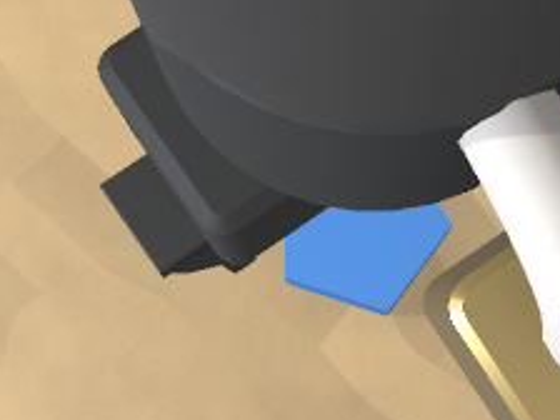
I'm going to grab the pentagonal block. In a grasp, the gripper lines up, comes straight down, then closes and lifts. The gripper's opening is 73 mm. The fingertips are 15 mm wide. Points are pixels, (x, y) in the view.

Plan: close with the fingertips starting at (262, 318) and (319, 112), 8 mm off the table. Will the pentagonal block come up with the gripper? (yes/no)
yes
